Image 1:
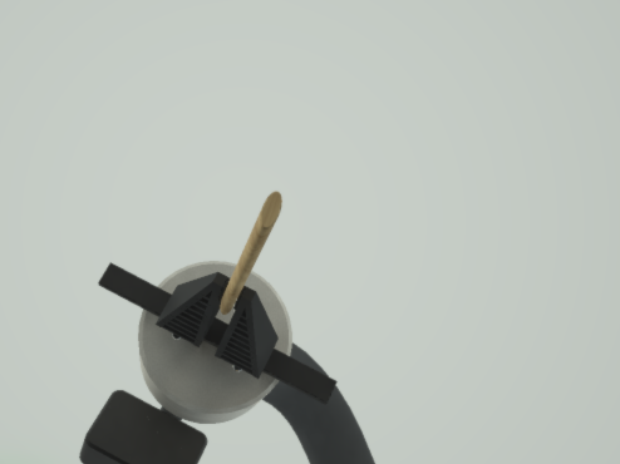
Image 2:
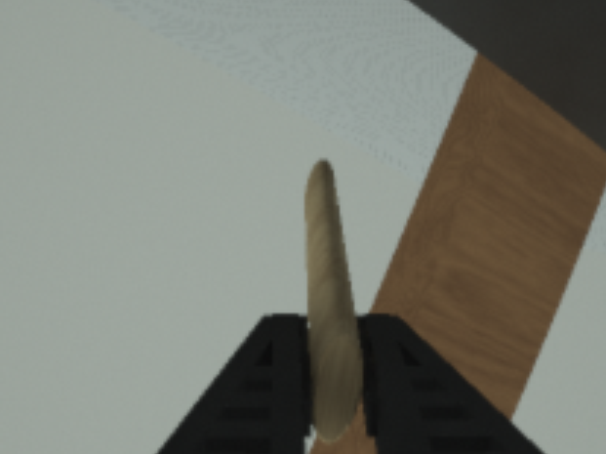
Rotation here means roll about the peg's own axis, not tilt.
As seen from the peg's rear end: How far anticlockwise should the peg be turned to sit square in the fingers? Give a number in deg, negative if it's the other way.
7.6
